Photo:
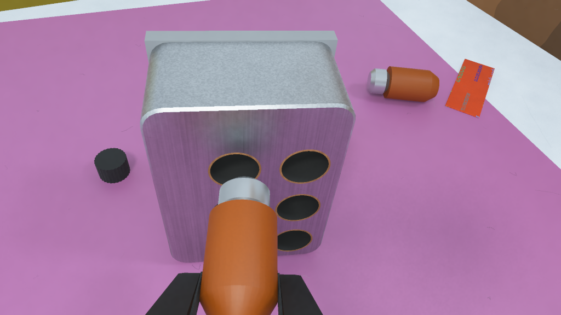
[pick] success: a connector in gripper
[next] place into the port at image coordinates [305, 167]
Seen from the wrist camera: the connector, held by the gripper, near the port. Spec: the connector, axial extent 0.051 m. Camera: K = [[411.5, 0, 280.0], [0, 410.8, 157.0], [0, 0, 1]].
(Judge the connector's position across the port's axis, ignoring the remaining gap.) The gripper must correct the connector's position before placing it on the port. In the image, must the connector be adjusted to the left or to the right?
To the right
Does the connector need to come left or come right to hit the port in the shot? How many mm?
Right, 24 mm
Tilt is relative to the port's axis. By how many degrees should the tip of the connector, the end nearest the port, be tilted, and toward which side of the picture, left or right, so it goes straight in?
7° to the left
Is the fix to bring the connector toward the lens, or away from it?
Away from the lens, 6 mm.
